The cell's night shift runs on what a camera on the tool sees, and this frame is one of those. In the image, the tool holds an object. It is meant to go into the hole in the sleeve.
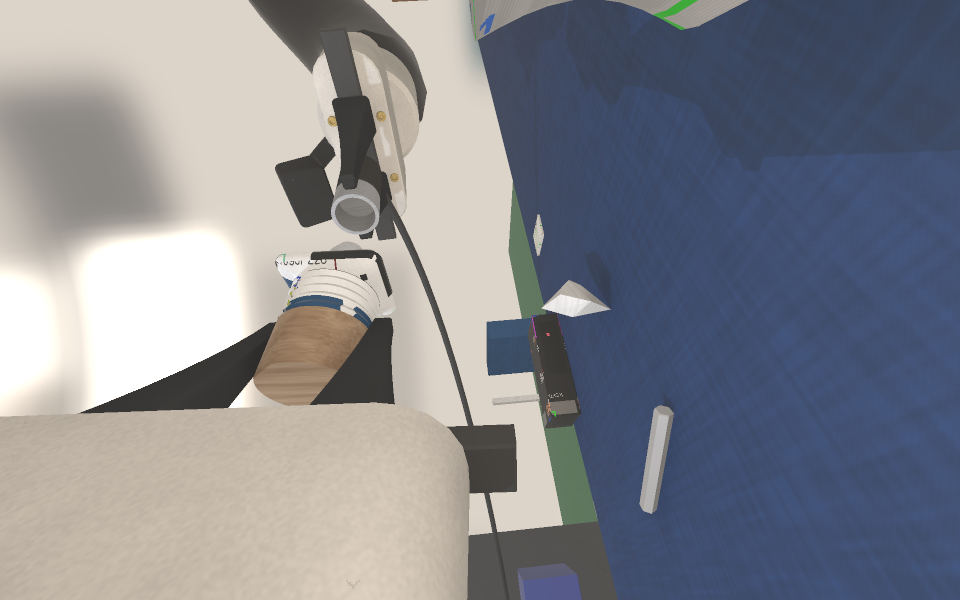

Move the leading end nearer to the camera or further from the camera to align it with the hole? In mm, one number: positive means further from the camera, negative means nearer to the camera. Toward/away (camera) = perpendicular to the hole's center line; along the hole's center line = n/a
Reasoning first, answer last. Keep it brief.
Leading end at (350, 251), hole at (355, 215)
Gap along the axis ≈ 22.8 mm
Pushed straight in, it lands at (355, 219)
Its miss has a component of 4.4 px further from the camera
Scale that way ≈ 1.99 px/mm
Offset = 4.4 / 1.99 = 2.2 mm
Answer: -2.2
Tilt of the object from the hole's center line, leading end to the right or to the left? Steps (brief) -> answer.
Leading end at (350, 251)
50 mm back along its center line: (317, 361)
If it were straight, that would be at (335, 352)
The difference has a component of 17.2 px to the left
At about 3.58 px/mm, that's 17.2 / 3.58 = 4.8 mm
Its tail end leans asin(4.8 / 50) = 6° that way, so its leading end points to the right
Answer: Right
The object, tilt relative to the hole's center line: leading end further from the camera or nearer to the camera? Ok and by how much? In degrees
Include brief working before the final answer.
Leading end at (350, 251)
50 mm back along its center line: (317, 361)
If it were straight, that would be at (335, 352)
The difference has a component of 11.9 px further from the camera
At about 2.06 px/mm, that's 11.9 / 2.06 = 5.8 mm
Its tail end leans asin(5.8 / 50) = 7° that way, so its leading end points nearer to the camera
Answer: 7 degrees nearer
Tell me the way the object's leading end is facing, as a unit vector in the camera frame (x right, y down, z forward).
[-0.02, -0.76, 0.65]
